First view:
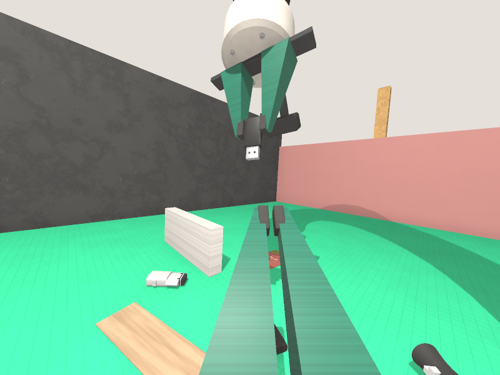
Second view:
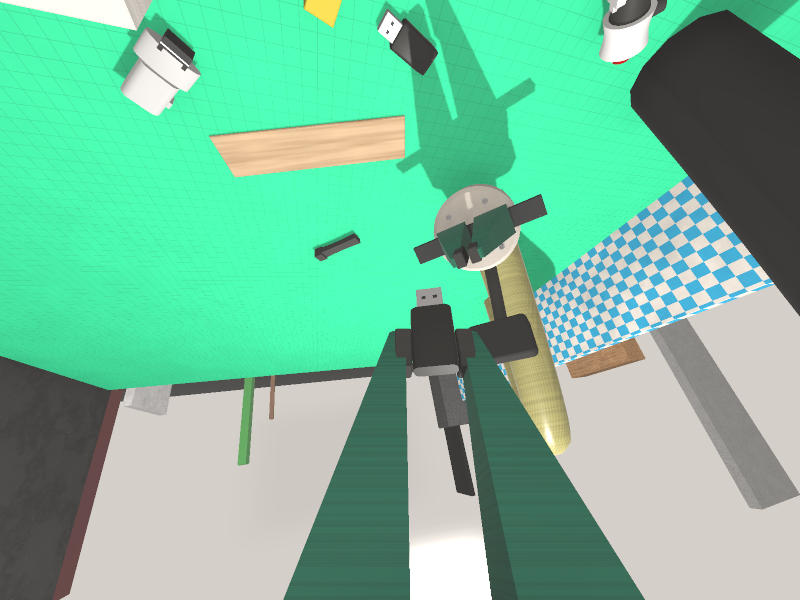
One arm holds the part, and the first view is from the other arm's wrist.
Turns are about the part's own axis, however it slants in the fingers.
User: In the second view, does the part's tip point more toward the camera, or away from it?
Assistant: away
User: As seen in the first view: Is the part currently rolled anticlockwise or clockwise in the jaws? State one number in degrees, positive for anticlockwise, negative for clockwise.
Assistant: -11
